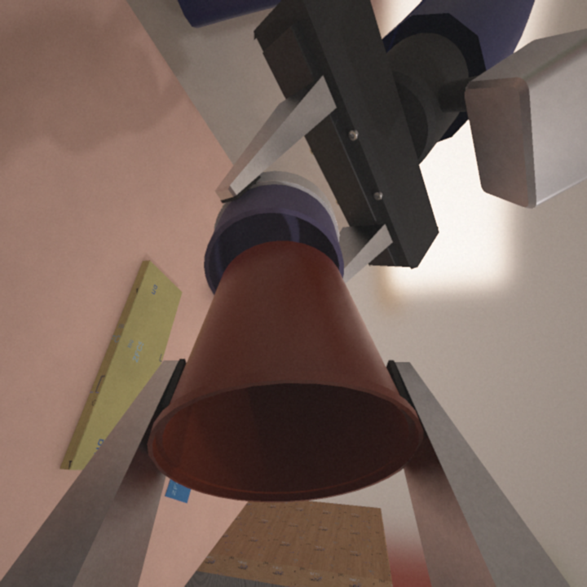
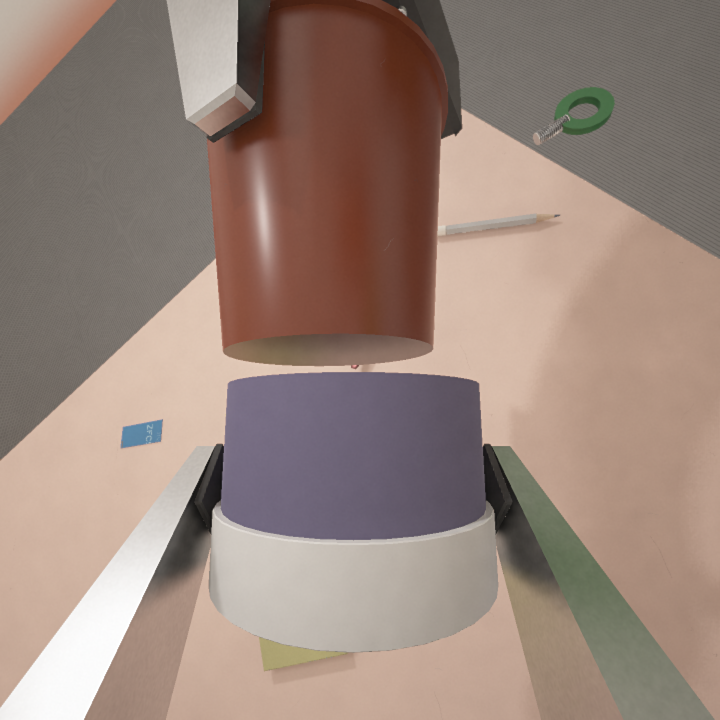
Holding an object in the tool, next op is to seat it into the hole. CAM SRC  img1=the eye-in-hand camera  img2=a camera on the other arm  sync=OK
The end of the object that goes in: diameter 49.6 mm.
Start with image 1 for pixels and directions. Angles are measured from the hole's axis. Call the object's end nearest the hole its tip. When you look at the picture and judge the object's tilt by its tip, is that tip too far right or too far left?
The tip is too far left.
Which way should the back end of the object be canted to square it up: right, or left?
It should be canted left.
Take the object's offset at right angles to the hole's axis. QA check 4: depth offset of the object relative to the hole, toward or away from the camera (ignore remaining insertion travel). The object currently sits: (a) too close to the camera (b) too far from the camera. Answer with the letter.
b
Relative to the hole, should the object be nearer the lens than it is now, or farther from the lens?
Nearer
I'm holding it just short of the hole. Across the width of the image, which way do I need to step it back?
To the left.
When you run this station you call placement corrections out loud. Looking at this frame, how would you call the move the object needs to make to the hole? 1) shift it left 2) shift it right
1
